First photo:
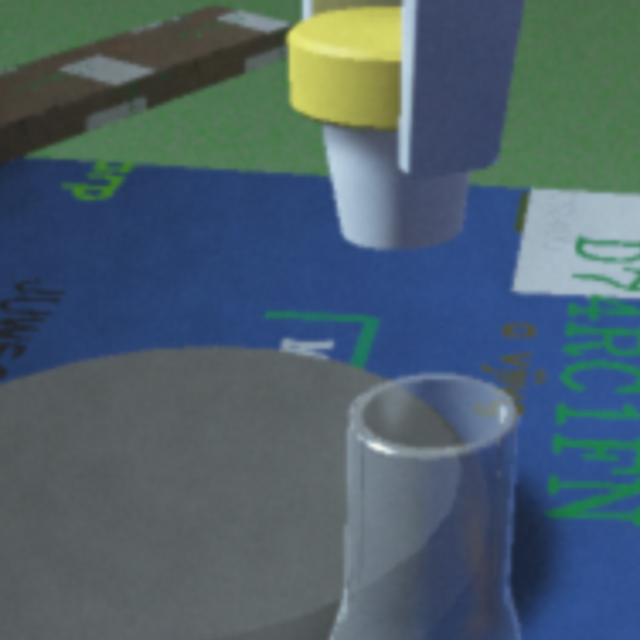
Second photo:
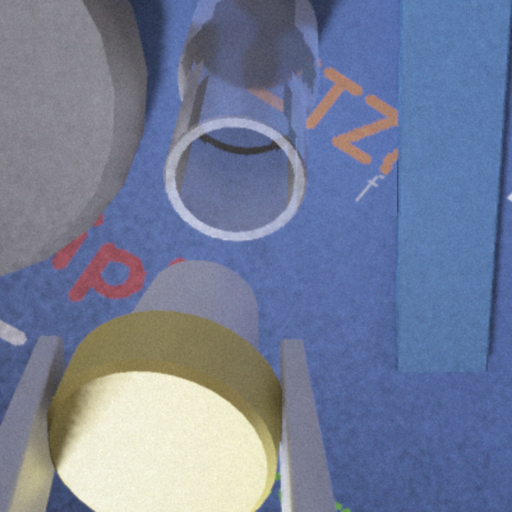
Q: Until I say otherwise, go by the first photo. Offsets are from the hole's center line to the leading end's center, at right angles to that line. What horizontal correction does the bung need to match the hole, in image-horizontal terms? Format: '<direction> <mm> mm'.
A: right 5 mm

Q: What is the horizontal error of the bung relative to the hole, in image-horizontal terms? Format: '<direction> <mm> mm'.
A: left 5 mm

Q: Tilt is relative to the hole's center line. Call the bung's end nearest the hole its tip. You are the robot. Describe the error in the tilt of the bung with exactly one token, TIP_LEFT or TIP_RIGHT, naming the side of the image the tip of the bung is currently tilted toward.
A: TIP_RIGHT

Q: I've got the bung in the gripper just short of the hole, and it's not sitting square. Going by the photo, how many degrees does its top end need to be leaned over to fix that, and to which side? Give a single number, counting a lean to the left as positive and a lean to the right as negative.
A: -3°

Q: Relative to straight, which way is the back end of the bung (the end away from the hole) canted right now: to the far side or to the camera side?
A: Far side
